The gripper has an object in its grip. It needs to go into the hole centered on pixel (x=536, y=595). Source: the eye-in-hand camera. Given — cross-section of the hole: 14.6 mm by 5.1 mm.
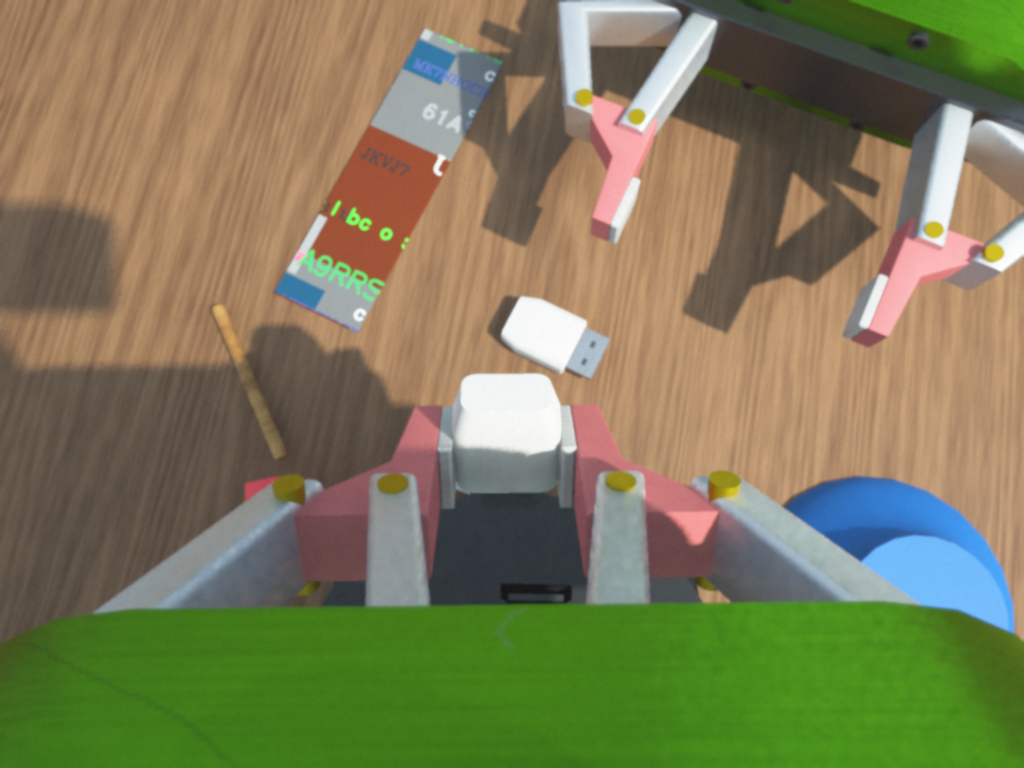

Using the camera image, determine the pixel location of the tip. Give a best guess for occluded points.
(507, 499)
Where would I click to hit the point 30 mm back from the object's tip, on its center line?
(506, 396)
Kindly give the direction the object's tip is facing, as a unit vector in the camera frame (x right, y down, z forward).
[0.00, 0.66, 0.75]
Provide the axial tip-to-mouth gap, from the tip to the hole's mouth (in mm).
21.3 mm
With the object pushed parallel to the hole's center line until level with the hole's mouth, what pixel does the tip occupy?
(507, 554)
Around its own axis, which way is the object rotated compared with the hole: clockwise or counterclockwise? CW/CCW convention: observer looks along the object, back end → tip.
counterclockwise
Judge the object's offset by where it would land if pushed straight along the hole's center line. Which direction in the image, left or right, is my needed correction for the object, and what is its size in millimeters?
Right, 6.1 mm
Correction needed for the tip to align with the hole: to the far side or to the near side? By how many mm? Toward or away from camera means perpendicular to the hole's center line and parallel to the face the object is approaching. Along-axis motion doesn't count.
near side, 9.2 mm
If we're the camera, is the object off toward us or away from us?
away from us
